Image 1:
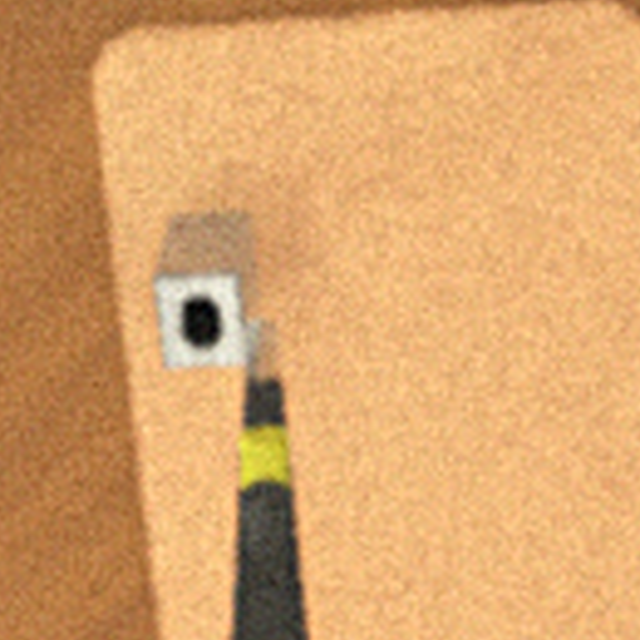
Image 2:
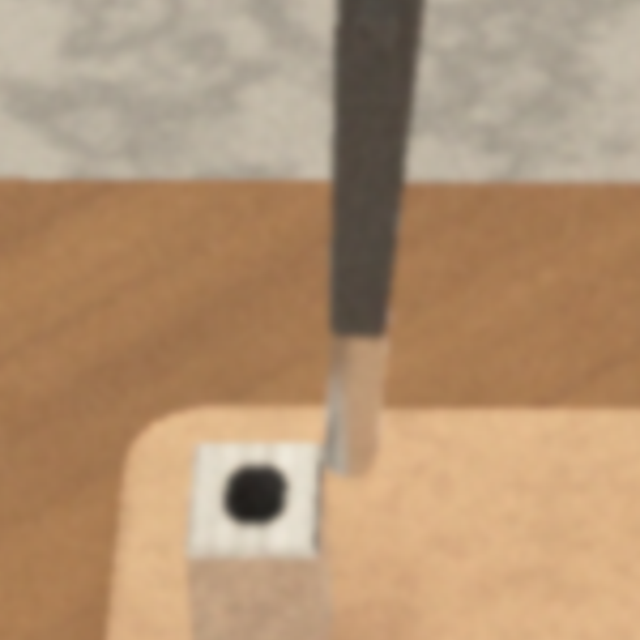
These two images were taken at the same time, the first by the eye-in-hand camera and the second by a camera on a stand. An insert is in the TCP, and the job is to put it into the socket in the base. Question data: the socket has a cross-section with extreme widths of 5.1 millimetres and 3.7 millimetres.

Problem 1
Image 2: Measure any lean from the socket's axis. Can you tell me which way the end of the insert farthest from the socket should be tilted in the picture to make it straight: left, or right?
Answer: Left
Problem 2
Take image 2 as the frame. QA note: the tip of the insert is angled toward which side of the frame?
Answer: Left
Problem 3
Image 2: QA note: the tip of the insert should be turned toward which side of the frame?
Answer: Right
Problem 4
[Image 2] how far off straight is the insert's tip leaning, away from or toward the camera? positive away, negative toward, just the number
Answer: +2.5°
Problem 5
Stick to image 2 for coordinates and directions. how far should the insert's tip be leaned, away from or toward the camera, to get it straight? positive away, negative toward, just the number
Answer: -2.5°
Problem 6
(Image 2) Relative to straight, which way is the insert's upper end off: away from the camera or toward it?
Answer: Its upper end is off toward the camera.
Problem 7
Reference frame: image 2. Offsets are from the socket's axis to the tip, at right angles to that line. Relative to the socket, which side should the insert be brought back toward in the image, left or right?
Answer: Left
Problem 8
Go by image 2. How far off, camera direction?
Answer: 1 mm too close to the camera.
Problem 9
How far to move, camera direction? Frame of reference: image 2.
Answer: 1 mm away from the camera.
